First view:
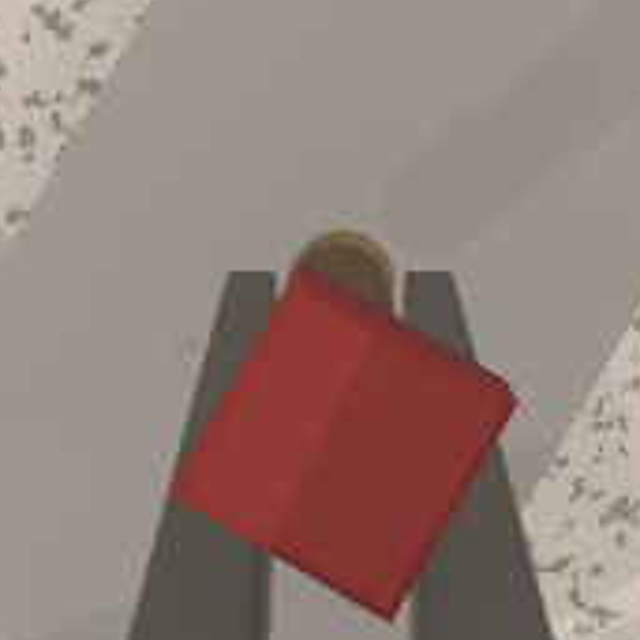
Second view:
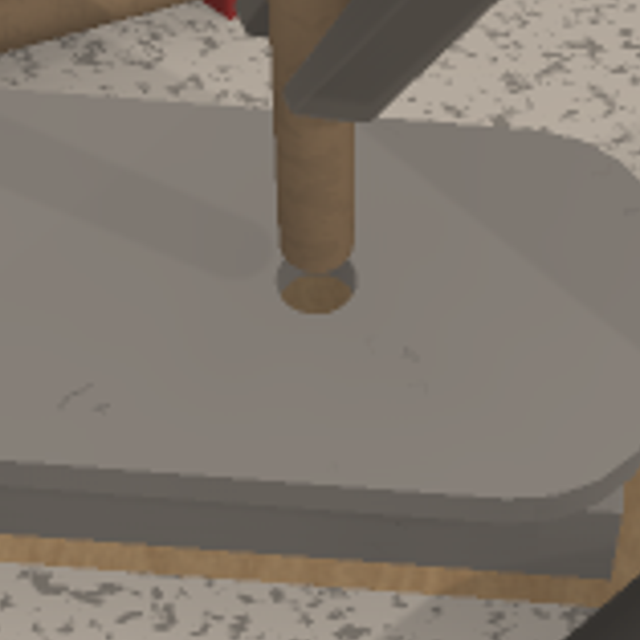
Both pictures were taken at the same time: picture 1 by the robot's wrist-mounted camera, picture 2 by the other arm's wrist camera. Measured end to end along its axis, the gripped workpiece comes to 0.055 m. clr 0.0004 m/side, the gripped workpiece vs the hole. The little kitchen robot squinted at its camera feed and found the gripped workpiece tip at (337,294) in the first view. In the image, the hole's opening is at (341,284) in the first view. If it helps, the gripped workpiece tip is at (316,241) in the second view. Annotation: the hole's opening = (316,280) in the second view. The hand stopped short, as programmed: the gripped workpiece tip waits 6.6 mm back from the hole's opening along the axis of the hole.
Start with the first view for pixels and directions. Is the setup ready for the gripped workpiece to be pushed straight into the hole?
Yes. It's lined up and straight, so guide it straight in.
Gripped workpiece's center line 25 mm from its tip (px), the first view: (339,345)
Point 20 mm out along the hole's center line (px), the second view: (312,149)
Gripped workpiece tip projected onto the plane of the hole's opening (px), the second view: (317,282)
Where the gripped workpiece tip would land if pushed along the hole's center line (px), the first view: (337,284)
